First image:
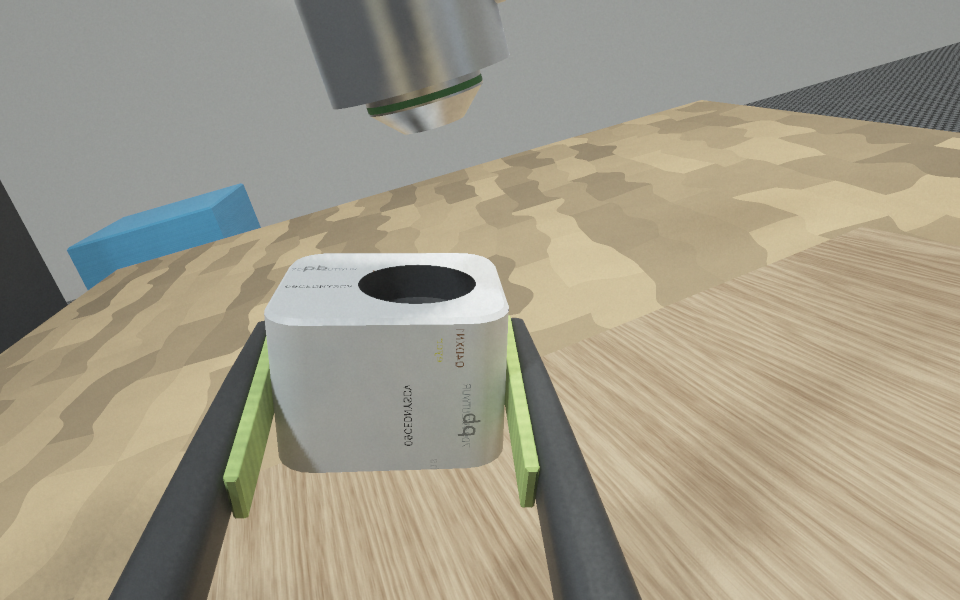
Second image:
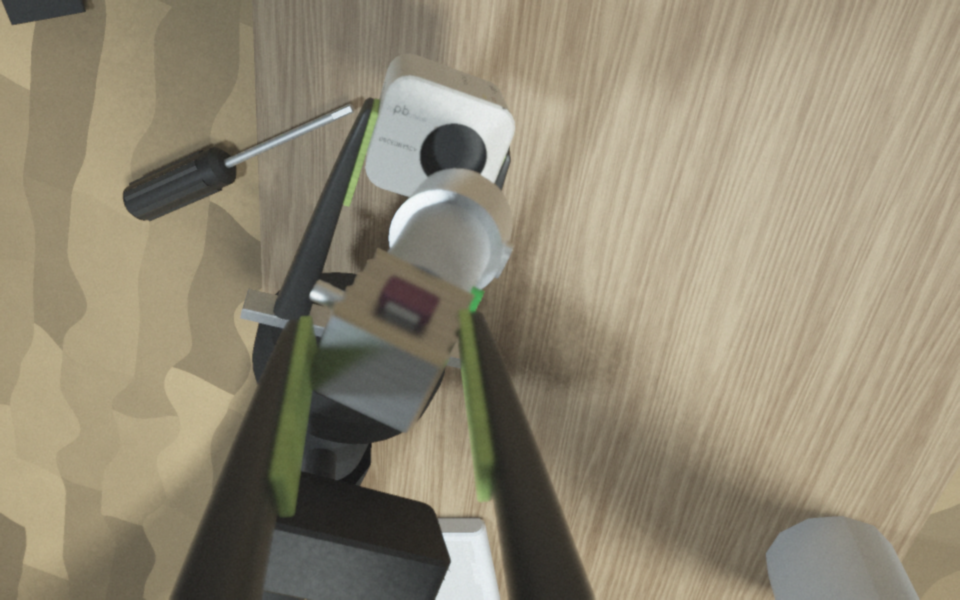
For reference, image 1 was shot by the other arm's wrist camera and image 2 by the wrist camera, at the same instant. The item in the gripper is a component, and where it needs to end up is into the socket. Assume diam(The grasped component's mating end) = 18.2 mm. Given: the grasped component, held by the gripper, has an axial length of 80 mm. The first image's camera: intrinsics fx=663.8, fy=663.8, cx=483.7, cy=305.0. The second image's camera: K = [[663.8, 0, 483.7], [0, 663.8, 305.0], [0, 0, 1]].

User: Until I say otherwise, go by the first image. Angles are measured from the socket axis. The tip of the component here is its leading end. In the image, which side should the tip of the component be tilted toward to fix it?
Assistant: Left

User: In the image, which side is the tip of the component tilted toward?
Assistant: Right

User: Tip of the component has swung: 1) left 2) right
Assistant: 2

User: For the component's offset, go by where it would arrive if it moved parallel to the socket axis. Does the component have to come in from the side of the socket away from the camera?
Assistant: No

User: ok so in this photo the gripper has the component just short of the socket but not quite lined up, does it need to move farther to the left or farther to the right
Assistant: farther to the left
